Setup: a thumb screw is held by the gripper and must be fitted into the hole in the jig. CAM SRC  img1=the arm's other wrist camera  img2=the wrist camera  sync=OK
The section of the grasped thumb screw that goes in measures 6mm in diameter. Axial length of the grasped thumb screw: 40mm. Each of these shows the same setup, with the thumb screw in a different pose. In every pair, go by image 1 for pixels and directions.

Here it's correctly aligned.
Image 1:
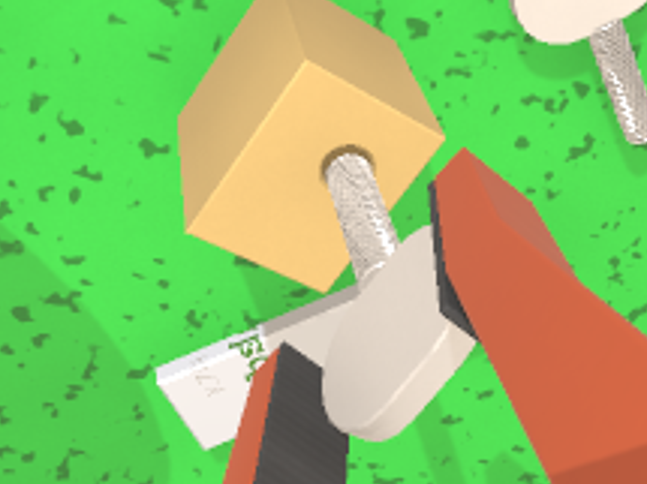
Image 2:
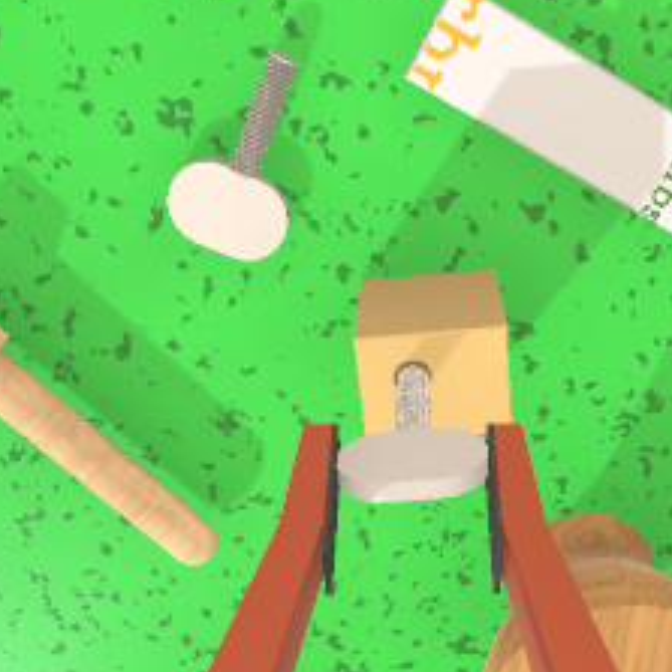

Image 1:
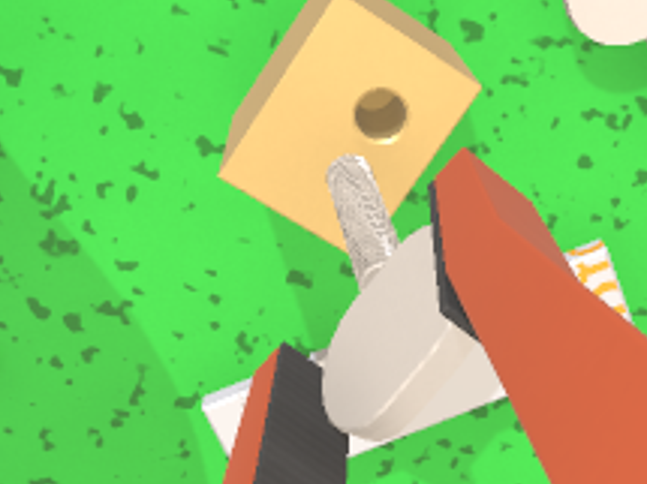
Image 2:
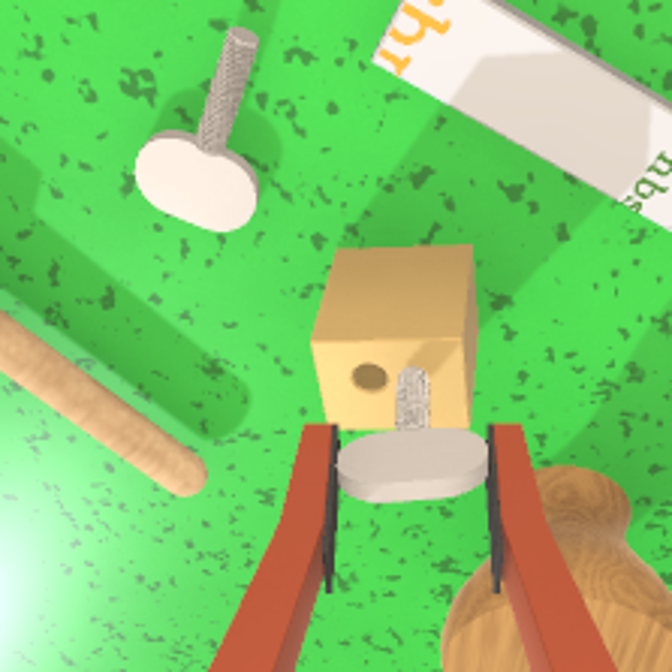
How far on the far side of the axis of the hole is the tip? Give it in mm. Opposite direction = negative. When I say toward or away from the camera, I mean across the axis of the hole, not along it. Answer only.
6.2
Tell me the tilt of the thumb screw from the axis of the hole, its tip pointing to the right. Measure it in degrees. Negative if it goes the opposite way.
-5
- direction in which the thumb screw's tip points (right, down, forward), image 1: [-0.21, -0.53, 0.82]

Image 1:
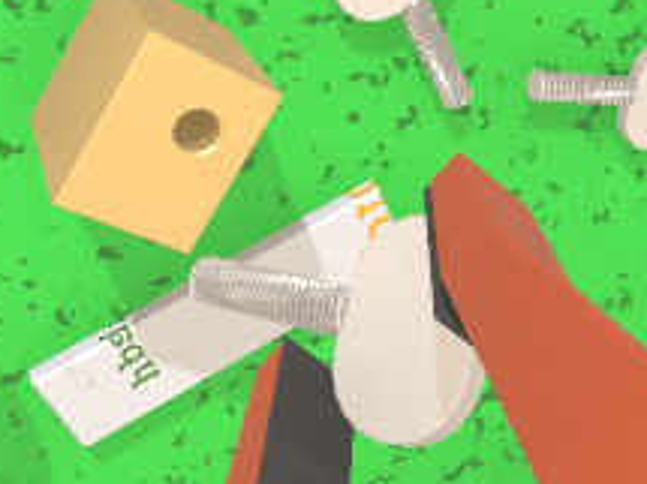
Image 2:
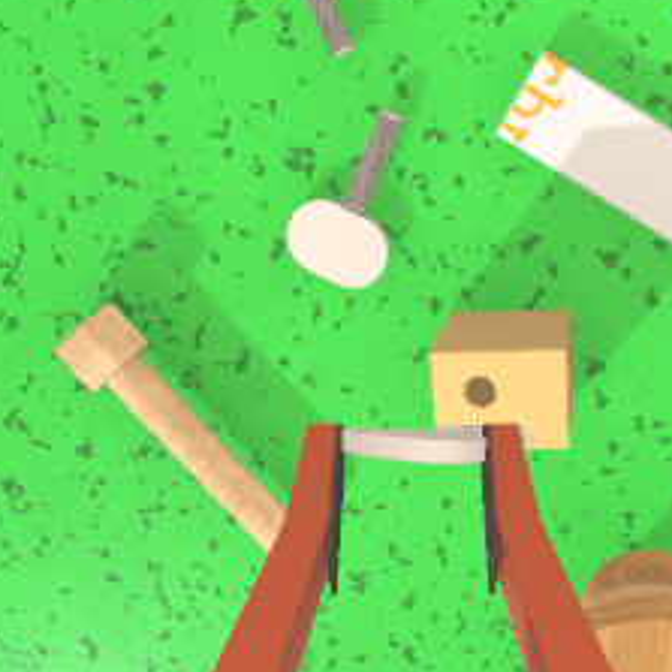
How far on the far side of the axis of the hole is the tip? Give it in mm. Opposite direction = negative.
5.4
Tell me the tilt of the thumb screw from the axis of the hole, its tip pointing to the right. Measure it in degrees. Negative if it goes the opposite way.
-33
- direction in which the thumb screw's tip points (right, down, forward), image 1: [-0.80, -0.12, 0.59]

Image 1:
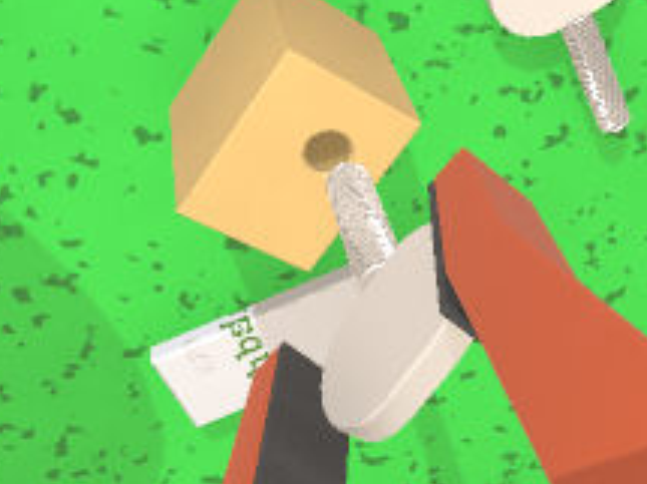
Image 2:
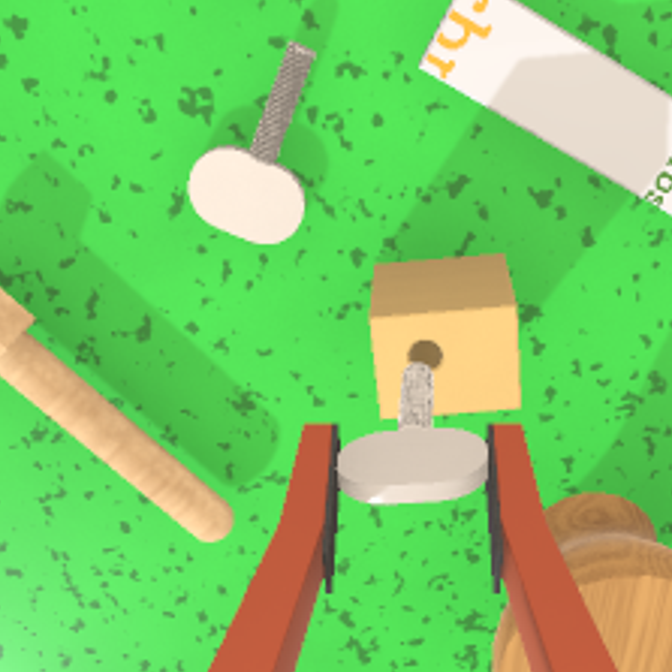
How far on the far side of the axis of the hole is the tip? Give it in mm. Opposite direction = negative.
-0.8
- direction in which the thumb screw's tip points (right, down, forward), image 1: [-0.20, -0.49, 0.85]

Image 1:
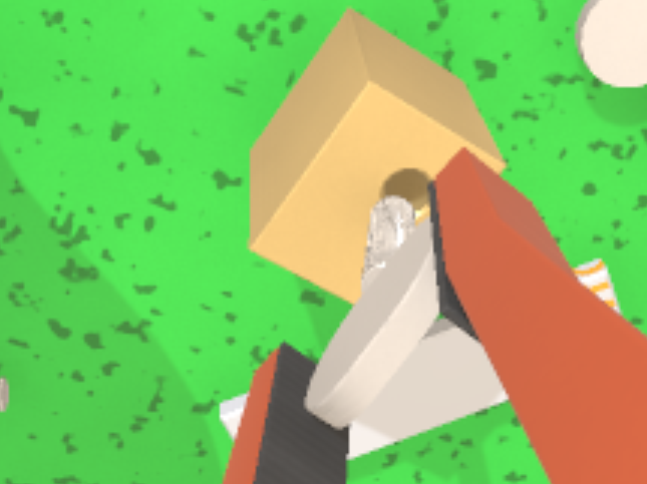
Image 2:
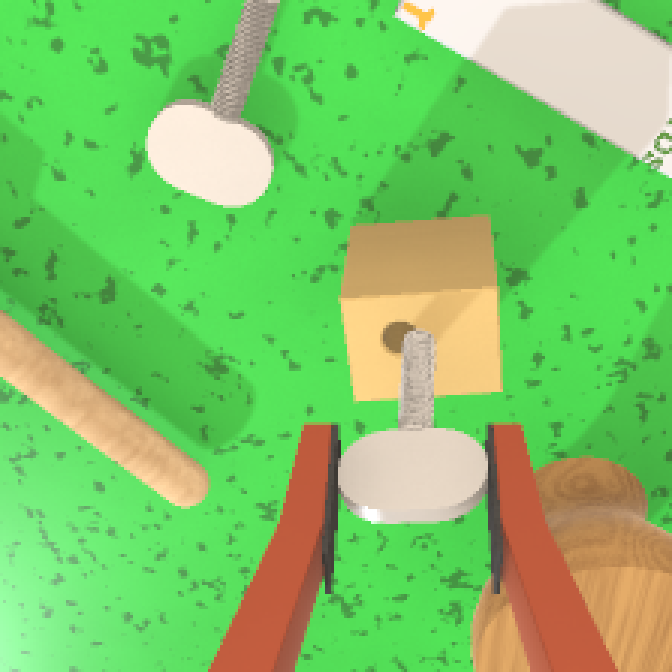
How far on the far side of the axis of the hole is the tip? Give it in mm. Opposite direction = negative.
2.1
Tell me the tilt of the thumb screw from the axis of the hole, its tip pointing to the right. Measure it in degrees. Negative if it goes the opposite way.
6
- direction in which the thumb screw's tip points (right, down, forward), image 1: [0.03, -0.32, 0.95]

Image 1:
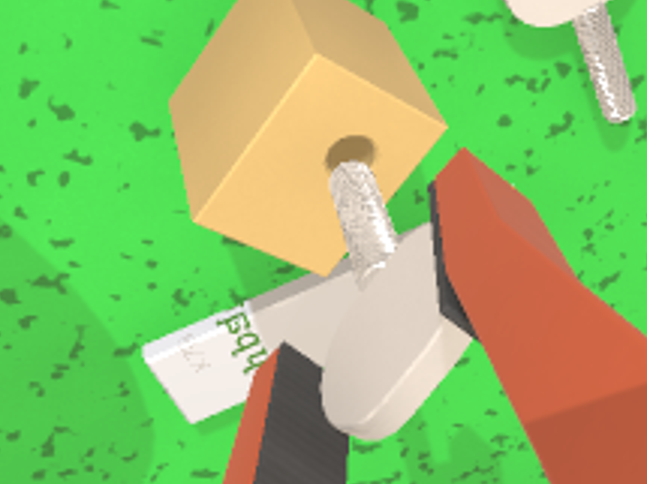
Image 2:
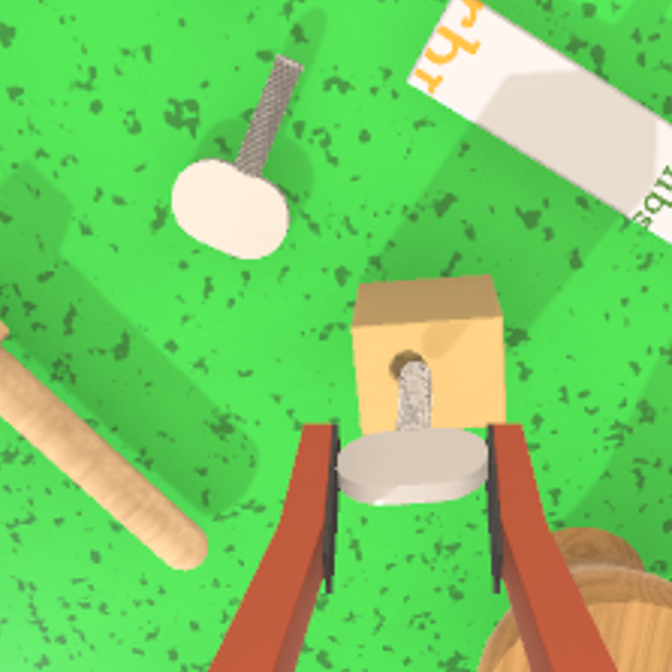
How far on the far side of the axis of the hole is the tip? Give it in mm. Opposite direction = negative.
0.5
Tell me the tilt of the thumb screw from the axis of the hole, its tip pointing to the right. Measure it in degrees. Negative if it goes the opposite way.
3
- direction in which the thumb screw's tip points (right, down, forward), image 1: [-0.19, -0.50, 0.85]
